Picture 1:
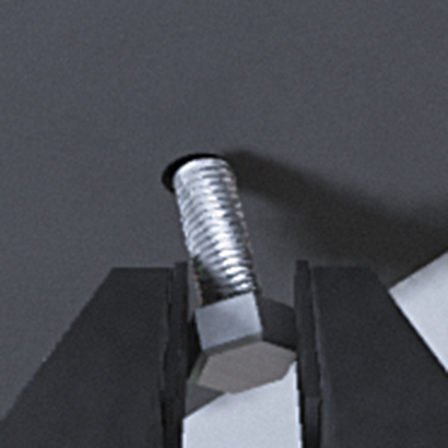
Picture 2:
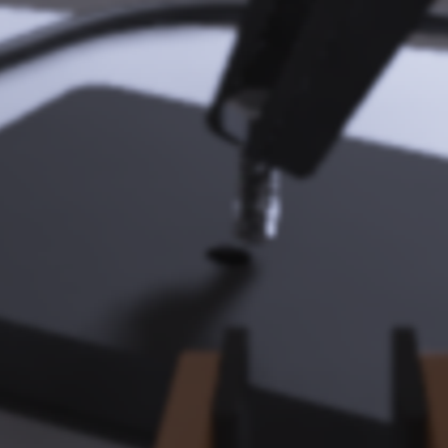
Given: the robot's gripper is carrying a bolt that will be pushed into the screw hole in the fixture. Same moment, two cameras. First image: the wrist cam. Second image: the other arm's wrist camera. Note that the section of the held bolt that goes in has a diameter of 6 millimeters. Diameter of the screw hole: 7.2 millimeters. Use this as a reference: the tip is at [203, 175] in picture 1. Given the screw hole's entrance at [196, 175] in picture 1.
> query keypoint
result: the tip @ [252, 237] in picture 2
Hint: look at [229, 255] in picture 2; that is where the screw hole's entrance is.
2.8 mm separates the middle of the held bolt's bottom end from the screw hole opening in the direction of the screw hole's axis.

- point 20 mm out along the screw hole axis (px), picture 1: [224, 344]
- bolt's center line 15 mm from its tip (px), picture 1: [232, 304]
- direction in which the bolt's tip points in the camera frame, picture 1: [-0.20, -0.81, 0.55]
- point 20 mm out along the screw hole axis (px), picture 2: [238, 128]
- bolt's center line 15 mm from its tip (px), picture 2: [259, 144]
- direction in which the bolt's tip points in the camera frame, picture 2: [-0.08, 0.92, 0.39]
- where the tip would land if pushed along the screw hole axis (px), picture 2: [251, 254]
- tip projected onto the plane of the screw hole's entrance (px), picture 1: [199, 154]
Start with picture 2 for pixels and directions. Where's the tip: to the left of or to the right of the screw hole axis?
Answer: right
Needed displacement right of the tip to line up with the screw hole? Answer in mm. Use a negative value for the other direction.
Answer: -3.3
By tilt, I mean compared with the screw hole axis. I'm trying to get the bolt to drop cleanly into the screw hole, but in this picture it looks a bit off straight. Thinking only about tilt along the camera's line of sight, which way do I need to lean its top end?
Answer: Away from the camera
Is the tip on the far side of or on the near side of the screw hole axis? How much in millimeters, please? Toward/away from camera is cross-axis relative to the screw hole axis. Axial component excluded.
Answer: far side, 0.9 mm
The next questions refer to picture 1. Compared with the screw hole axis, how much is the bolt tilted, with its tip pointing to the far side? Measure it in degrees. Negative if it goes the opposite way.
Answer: -1
